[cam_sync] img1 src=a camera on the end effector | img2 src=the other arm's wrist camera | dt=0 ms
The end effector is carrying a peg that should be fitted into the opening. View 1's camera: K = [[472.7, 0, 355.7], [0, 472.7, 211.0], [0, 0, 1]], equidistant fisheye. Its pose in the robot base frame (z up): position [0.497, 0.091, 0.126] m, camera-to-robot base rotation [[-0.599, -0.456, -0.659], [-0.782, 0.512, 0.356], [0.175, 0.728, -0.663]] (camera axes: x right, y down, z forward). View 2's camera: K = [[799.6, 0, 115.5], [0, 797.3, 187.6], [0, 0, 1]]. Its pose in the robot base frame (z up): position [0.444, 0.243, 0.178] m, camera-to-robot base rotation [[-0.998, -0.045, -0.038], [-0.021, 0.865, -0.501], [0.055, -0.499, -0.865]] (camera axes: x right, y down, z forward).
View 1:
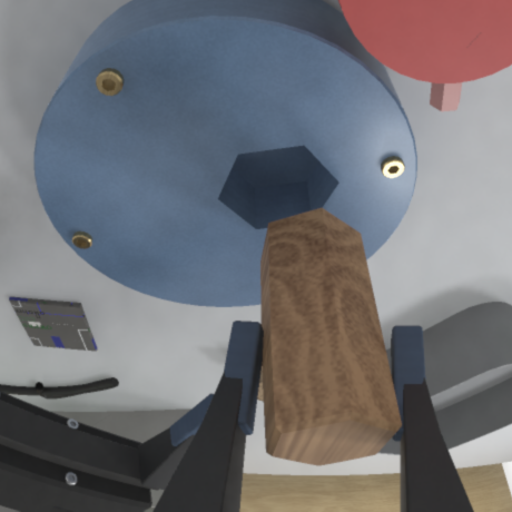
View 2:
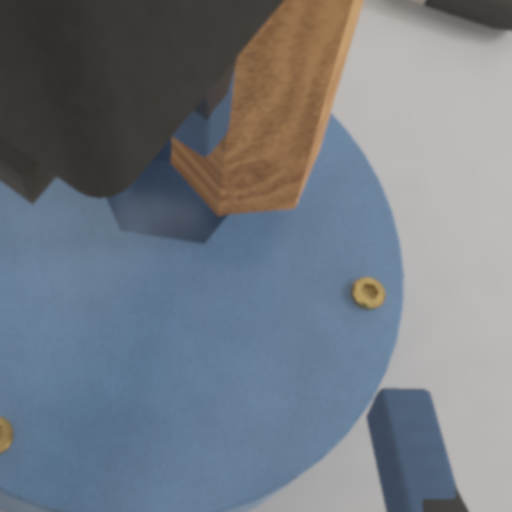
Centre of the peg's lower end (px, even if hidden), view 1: (309, 244)
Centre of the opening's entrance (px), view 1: (278, 190)
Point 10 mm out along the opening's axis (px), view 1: (280, 216)
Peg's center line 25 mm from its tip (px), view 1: (316, 314)
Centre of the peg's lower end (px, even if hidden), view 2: (244, 160)
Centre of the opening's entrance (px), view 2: (170, 175)
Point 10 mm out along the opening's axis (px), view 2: (175, 150)
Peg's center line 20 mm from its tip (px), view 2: (254, 99)
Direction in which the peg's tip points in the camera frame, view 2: [0.05, 0.53, 0.85]
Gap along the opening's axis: 11 mm
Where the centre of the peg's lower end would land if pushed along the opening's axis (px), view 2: (234, 186)
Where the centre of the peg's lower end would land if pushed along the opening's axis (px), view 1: (305, 216)
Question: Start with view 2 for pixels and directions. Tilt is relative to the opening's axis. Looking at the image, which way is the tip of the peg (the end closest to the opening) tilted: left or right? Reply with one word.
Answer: right
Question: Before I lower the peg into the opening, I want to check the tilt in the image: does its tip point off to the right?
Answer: Yes
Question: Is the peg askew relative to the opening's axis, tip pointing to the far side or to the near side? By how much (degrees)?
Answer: 0°
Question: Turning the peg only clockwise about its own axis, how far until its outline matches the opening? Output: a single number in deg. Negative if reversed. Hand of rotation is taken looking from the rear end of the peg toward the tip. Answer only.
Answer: 12
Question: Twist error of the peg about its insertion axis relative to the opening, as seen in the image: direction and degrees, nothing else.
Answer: counterclockwise 12°
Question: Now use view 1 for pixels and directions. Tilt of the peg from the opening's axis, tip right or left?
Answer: Right
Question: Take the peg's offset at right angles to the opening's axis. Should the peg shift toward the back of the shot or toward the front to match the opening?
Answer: Toward the front
